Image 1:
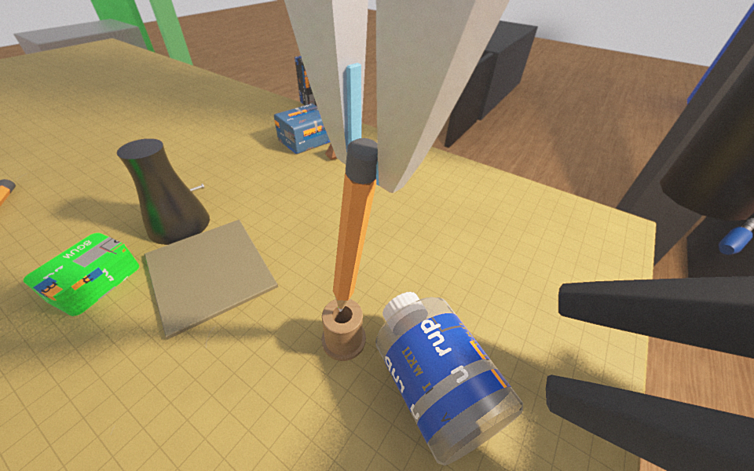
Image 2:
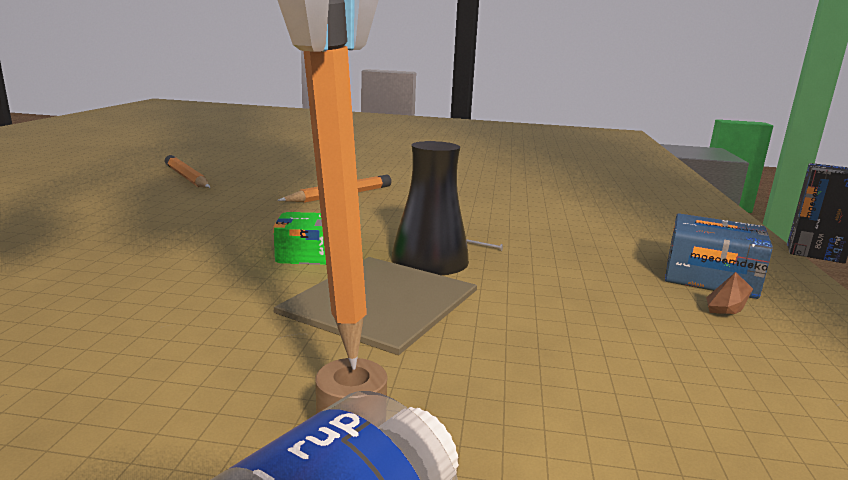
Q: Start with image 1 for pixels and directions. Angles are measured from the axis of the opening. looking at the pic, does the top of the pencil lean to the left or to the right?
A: right
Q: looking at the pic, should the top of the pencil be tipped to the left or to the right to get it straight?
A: left
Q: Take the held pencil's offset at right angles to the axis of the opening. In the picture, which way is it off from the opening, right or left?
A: left
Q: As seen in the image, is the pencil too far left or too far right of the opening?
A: Too far left
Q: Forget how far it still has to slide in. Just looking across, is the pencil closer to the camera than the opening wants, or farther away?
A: farther away
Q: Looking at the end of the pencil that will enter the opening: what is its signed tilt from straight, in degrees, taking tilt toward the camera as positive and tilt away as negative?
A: -8°
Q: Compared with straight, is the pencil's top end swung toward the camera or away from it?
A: The top end is swung toward the camera.
